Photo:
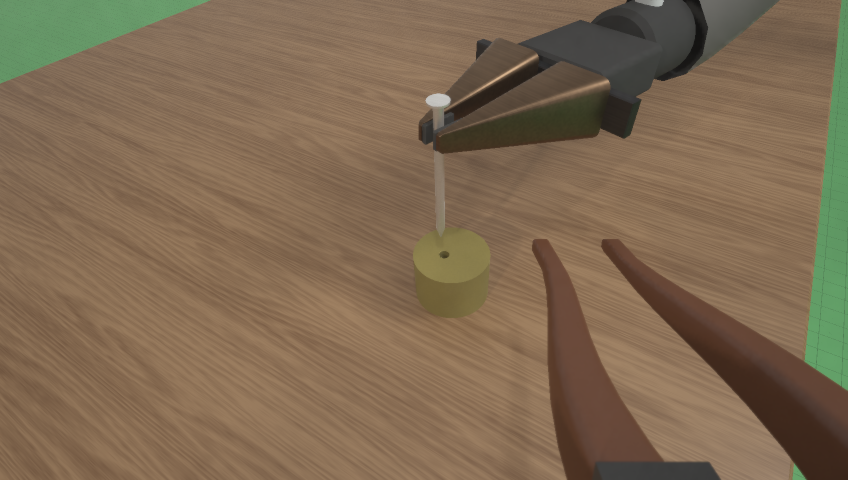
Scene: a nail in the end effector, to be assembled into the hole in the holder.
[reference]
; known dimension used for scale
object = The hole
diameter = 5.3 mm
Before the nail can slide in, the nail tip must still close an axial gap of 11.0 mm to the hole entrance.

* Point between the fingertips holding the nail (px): (428, 138)
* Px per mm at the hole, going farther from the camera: 1.4
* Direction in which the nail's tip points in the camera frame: [0.04, 0.69, 0.73]

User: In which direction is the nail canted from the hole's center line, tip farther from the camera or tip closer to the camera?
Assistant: Farther
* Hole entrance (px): (444, 254)
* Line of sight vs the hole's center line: 43.9°
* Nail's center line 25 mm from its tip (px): (440, 199)
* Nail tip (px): (440, 236)

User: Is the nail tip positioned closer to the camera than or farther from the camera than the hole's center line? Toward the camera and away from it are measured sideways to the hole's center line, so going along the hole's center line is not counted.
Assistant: Farther

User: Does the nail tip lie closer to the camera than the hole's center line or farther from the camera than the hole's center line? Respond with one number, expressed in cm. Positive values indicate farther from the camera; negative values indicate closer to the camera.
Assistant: 0.2

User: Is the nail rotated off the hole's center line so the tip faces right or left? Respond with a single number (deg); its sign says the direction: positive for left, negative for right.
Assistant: 0.5
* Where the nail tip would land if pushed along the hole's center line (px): (441, 251)
